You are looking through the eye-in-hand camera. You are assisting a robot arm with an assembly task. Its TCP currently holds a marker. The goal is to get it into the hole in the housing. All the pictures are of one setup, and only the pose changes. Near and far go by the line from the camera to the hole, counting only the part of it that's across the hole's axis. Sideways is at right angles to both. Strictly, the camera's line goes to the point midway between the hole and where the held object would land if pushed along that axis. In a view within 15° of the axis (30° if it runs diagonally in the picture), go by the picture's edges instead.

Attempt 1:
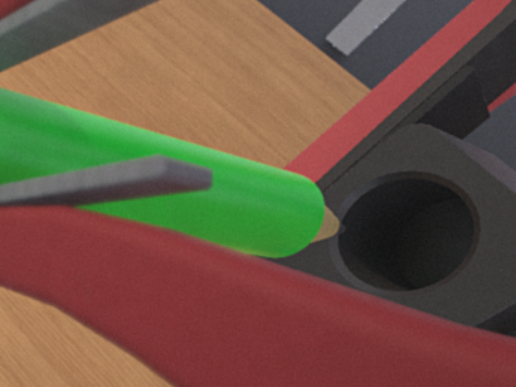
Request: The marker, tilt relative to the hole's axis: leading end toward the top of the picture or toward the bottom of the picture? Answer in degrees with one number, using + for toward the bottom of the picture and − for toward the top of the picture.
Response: 0
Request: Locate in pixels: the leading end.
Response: (340, 229)
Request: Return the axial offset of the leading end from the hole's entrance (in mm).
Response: 16.3 mm

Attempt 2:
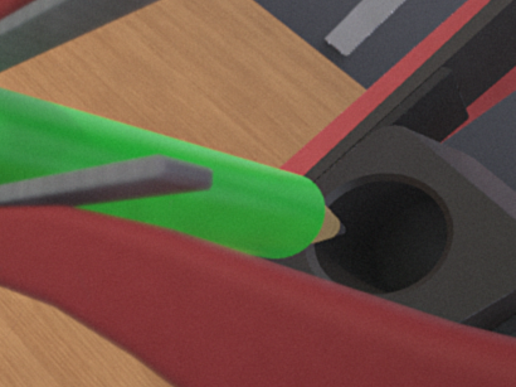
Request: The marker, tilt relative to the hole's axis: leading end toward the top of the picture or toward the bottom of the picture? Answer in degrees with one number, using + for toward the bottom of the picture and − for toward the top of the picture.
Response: 0
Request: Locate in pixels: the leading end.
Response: (341, 230)
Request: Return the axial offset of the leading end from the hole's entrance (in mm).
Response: 11.2 mm

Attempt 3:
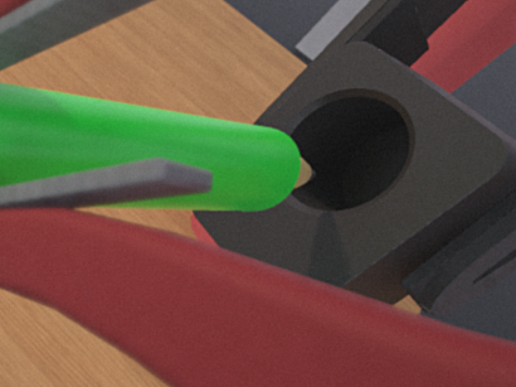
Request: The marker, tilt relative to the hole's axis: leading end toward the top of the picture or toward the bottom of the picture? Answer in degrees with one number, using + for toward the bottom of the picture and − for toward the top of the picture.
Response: -5
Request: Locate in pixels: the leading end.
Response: (311, 174)
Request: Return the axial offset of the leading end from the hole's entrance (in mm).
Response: 5.1 mm

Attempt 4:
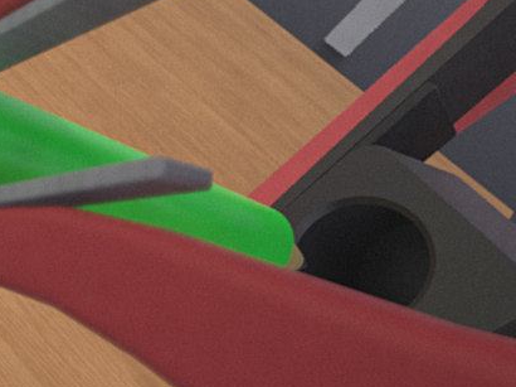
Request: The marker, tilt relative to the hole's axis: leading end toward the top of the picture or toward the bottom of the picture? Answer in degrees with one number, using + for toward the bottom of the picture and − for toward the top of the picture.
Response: 5
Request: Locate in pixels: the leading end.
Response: (303, 264)
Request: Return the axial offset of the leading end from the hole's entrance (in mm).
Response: 0.9 mm

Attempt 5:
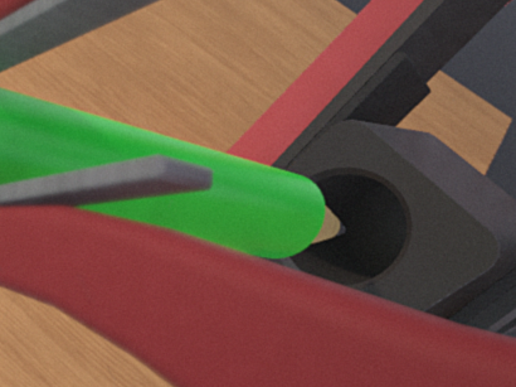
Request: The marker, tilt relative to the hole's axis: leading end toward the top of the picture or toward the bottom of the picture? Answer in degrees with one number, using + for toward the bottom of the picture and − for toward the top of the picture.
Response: 7
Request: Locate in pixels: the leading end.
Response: (341, 230)
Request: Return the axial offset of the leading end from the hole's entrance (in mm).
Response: 9.1 mm

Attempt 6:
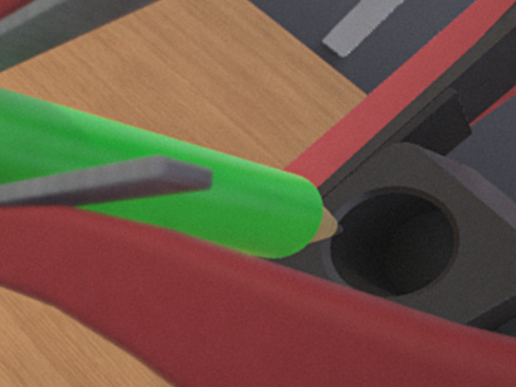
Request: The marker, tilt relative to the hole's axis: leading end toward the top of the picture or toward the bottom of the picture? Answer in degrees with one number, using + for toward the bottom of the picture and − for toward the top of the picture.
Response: 0
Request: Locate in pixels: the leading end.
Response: (338, 229)
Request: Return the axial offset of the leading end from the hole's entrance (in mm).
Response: 25.2 mm

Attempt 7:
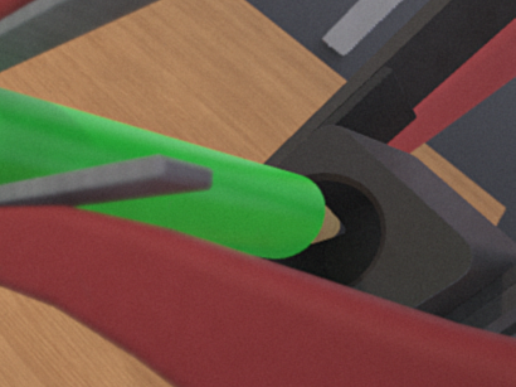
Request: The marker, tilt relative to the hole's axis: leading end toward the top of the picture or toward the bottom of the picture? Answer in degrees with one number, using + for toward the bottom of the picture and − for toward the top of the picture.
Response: 0
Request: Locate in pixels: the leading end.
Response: (341, 230)
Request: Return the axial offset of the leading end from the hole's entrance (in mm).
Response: 1.6 mm

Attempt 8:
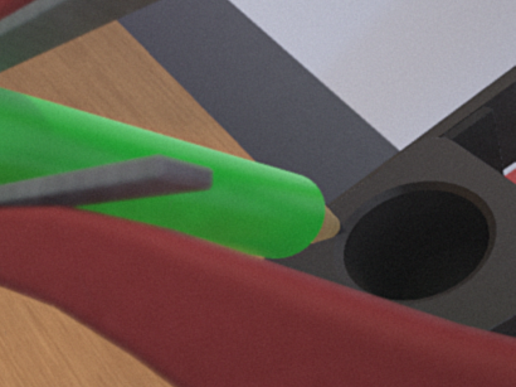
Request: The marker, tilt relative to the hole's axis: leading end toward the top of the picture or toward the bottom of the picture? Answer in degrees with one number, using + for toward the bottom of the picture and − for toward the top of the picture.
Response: -11
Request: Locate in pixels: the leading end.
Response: (341, 230)
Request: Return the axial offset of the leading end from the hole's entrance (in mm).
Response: 11.2 mm
